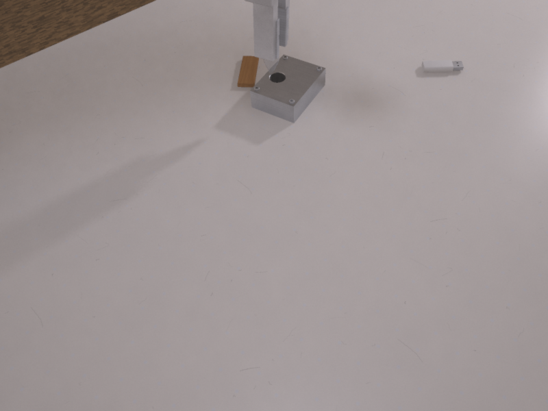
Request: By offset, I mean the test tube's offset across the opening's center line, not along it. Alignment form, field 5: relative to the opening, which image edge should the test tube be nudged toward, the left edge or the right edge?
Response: Right edge
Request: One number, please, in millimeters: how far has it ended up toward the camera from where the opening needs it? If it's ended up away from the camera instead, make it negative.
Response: +14 mm
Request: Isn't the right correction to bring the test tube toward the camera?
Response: No
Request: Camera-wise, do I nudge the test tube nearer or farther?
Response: farther
